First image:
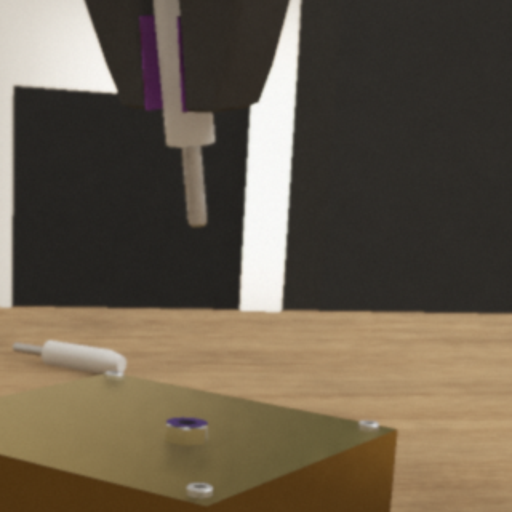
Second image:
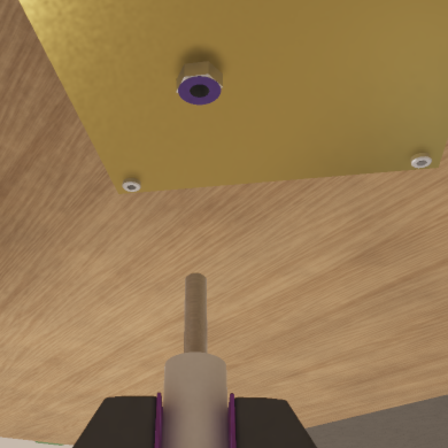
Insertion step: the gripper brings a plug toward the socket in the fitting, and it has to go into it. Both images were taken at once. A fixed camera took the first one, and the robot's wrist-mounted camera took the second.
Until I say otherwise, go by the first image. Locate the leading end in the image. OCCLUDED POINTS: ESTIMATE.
[197, 225]
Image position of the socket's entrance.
[187, 422]
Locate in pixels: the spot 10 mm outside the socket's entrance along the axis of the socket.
[188, 380]
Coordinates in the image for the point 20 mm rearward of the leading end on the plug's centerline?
[189, 133]
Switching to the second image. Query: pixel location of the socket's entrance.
[199, 90]
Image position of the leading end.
[195, 276]
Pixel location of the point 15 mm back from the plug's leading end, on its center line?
[195, 350]
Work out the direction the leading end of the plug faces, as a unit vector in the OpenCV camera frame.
[0.02, -0.74, 0.67]
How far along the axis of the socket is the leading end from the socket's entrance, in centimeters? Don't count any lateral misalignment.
4.52 cm
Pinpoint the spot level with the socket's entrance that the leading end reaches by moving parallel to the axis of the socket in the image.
[196, 91]
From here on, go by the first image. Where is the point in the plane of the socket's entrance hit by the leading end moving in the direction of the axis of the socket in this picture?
[189, 422]
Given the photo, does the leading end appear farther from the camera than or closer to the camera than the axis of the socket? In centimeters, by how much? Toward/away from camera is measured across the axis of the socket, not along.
0.03 cm closer
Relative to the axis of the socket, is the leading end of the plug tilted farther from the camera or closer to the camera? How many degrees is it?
8 deg farther
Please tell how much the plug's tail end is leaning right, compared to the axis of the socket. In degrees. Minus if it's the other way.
-7
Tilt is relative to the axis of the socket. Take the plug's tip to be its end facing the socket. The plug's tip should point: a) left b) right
a
